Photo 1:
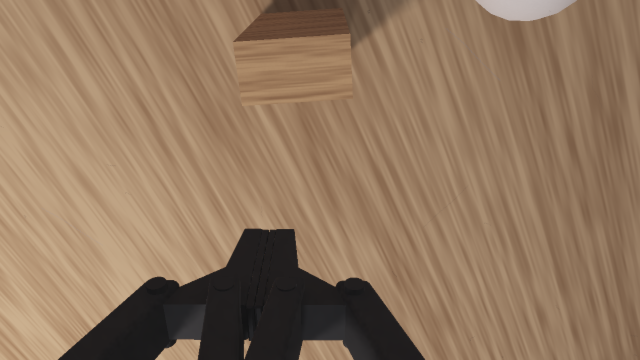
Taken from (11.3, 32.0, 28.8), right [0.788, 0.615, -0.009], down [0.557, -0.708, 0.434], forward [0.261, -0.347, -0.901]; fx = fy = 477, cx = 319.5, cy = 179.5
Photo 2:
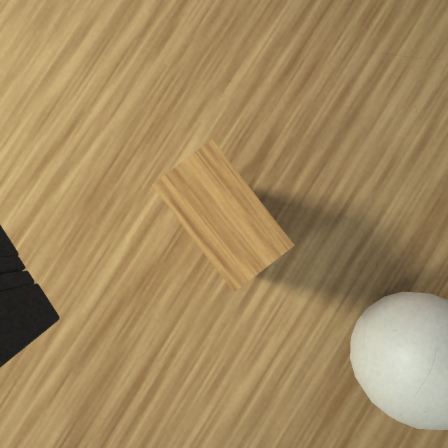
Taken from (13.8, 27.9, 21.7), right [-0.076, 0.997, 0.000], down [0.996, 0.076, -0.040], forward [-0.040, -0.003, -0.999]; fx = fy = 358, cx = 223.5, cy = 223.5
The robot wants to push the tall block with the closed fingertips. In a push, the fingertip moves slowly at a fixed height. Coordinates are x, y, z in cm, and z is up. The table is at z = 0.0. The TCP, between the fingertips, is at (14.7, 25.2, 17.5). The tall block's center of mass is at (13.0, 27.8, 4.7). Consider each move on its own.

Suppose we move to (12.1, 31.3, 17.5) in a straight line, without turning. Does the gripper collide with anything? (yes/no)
no

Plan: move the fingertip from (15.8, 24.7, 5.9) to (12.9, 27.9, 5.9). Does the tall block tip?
Yes.
